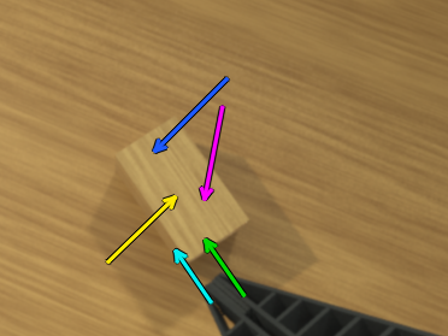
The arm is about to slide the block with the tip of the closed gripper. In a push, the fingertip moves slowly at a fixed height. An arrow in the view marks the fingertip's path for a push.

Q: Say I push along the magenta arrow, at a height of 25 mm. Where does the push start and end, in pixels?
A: From (222, 107) to (204, 198)

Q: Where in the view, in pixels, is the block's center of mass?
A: (178, 193)

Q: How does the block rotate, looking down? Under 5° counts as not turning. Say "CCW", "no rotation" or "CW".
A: CW
